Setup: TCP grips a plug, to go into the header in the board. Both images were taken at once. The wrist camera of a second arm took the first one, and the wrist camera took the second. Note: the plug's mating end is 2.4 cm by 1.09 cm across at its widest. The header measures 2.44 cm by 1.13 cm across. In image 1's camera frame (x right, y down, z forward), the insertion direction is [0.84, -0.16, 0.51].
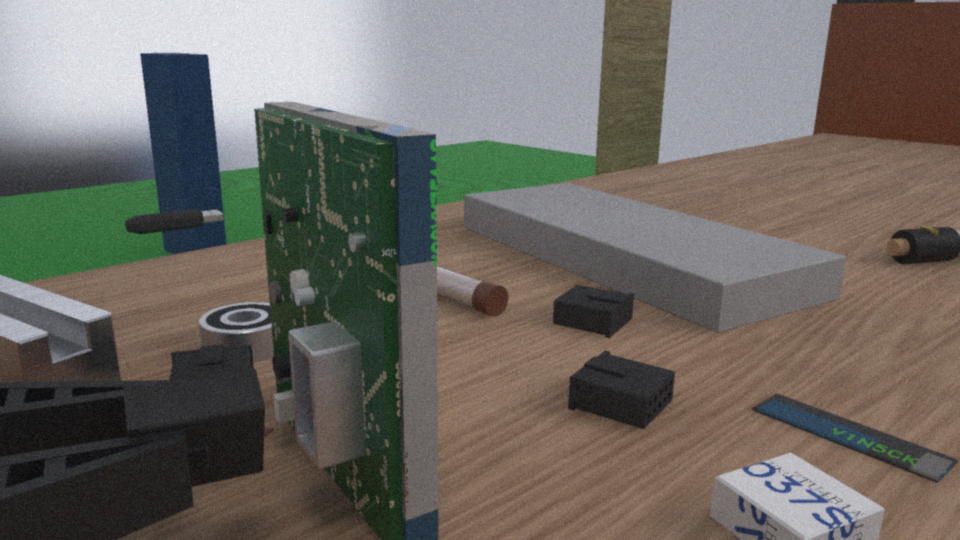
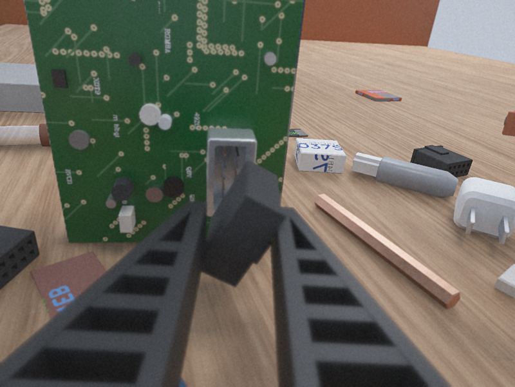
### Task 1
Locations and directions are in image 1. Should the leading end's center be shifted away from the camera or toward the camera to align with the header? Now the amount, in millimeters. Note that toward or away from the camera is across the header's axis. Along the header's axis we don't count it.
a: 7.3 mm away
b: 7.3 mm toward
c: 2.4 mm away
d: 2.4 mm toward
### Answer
c

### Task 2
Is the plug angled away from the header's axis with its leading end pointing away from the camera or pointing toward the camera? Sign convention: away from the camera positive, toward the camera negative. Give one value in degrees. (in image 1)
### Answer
-6.0

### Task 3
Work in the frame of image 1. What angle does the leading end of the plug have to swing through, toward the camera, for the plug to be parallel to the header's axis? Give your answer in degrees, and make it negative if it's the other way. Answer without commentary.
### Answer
-6.0
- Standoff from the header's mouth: 11.0 mm
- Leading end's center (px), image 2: [243, 198]
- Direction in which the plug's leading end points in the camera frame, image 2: [-0.01, -0.45, 0.89]
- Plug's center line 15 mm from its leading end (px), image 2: [241, 223]

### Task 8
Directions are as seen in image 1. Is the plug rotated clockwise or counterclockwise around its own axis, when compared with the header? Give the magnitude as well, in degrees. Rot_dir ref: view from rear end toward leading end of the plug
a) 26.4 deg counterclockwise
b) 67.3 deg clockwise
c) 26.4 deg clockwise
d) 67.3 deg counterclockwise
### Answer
c

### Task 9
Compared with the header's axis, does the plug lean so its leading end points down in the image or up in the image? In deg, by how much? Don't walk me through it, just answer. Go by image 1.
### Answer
3.6 deg down

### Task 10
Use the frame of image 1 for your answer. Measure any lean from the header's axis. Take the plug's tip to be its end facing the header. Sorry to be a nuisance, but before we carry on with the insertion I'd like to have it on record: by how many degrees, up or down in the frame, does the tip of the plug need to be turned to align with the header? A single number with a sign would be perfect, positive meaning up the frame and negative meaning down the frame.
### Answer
+3.6°
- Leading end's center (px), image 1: [259, 421]
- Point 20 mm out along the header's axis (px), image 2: [235, 210]
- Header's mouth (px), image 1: [303, 399]
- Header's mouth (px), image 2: [230, 180]
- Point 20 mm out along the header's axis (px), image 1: [212, 422]
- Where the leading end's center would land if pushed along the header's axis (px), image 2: [240, 182]
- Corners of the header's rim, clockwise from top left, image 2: [214, 145], [250, 146], [245, 211], [213, 211]

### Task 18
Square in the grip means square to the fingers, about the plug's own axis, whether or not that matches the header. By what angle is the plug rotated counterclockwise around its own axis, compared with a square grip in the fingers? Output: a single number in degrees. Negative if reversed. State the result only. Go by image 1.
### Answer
-26.4
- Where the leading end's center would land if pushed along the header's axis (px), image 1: [308, 408]

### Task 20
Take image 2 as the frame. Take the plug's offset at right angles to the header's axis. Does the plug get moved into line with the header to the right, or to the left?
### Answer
left

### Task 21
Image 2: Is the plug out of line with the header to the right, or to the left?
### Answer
right
